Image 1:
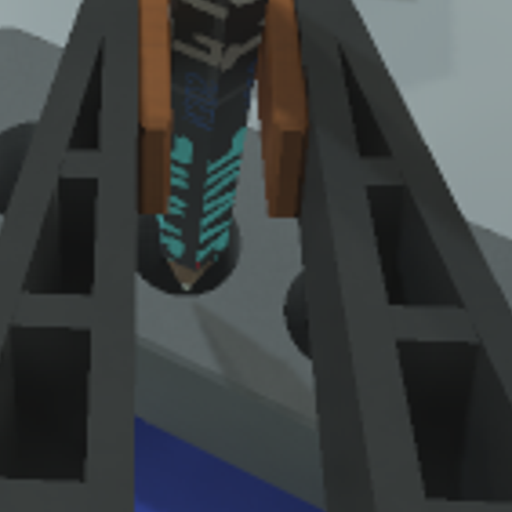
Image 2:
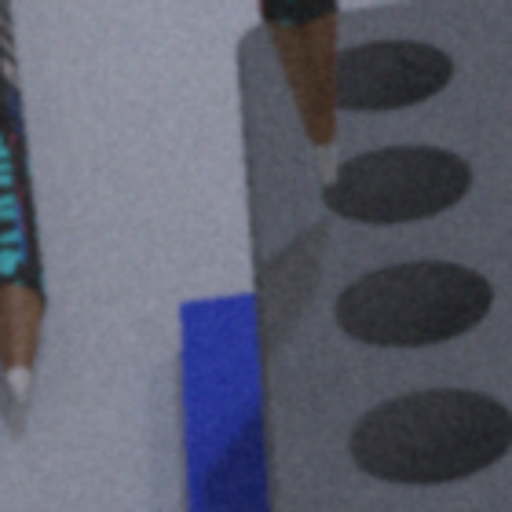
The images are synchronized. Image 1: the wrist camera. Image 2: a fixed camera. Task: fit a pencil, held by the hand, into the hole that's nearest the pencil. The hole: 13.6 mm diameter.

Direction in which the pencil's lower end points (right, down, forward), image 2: [0.07, 0.74, 0.67]
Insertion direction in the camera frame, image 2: [0.07, 0.74, 0.67]
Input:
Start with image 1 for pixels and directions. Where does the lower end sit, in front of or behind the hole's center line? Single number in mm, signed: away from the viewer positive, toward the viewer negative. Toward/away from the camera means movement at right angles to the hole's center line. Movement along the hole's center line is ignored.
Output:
-6.4
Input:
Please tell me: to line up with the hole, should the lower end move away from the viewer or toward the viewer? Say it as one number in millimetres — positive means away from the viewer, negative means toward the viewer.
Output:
6.4
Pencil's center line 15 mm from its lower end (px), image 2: (302, 27)
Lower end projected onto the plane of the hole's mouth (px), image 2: (334, 209)
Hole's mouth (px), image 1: (183, 241)
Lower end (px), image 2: (329, 182)
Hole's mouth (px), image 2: (397, 183)
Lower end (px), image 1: (186, 286)
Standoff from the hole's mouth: 2.6 mm
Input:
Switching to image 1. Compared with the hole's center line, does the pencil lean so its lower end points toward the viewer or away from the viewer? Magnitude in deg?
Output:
0°
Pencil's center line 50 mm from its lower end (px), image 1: (205, 108)
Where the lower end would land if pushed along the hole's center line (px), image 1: (185, 293)
